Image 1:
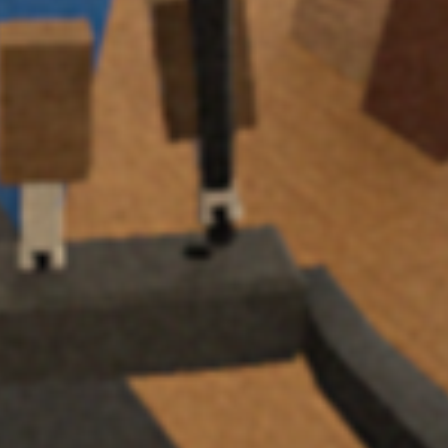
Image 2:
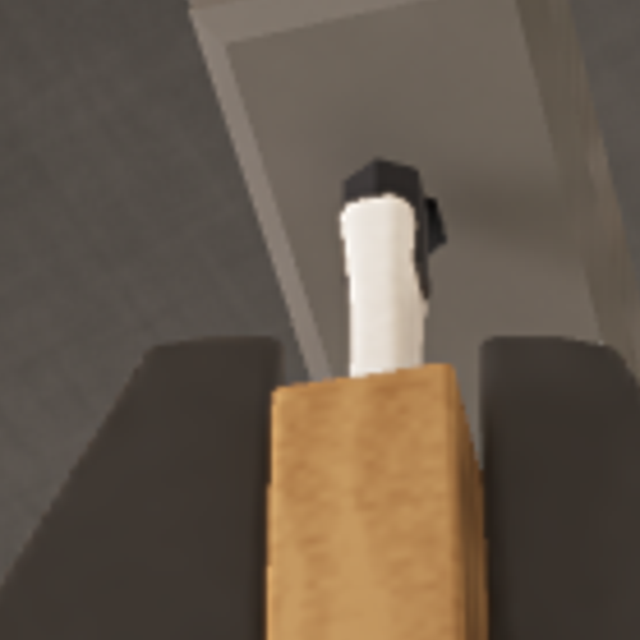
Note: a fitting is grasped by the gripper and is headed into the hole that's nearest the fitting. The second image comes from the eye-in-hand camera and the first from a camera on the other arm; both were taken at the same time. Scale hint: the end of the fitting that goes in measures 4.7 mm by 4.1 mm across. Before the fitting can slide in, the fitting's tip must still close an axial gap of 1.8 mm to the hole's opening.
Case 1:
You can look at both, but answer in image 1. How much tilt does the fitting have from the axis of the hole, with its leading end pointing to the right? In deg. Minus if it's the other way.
8.6

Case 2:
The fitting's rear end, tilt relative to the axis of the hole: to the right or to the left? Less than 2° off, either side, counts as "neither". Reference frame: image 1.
Left

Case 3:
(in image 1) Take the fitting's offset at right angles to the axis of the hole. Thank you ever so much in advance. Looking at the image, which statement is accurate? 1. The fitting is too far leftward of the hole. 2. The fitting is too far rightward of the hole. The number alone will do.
2

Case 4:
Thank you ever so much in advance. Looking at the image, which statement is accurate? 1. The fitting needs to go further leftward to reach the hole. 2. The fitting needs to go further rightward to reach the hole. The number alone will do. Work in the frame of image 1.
1

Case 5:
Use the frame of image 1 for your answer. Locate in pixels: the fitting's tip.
(221,240)

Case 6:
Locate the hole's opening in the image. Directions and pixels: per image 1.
(197,252)

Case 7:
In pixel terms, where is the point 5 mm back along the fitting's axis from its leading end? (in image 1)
(219,214)

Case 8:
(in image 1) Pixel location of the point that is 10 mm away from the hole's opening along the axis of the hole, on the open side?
(202,197)

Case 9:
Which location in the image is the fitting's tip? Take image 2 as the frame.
(384,190)

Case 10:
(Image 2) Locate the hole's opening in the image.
(400,228)

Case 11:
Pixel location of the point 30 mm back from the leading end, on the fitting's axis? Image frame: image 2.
(391,610)

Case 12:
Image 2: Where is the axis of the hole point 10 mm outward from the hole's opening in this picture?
(397,330)

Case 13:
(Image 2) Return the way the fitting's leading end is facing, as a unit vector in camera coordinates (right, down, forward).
[-0.01, -0.69, 0.73]

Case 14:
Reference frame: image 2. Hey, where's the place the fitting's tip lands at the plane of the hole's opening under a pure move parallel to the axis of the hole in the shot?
(385,173)

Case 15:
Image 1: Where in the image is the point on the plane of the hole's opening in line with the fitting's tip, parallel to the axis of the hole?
(220,250)

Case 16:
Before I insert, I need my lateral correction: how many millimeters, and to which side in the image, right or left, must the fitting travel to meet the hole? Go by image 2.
0.9 mm, right

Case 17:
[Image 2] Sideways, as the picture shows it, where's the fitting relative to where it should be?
Too far left
